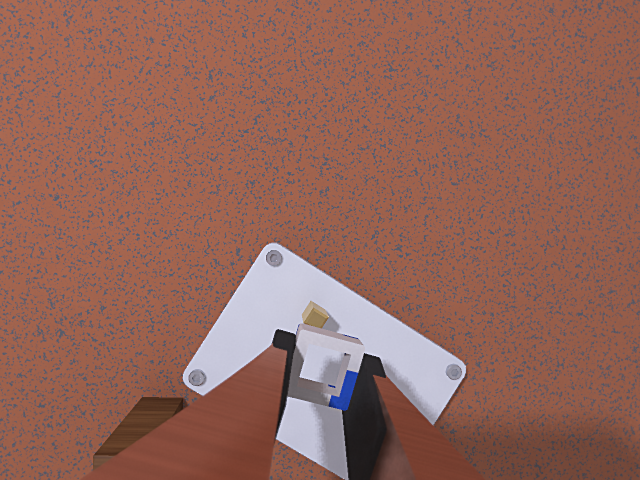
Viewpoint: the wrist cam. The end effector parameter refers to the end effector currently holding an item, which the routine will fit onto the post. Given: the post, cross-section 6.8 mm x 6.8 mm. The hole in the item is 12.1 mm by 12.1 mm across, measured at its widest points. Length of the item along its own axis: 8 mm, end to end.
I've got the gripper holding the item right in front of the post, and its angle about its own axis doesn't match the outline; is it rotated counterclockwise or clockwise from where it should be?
It's rotated 17° counterclockwise from where it should be.
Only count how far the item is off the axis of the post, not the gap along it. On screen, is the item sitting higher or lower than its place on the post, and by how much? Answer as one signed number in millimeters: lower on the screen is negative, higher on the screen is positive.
-6 mm
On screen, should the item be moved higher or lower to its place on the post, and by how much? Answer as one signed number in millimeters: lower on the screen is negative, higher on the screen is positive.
+6 mm
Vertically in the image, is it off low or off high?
Low
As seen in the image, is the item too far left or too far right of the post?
Too far left
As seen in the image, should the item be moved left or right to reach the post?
Right
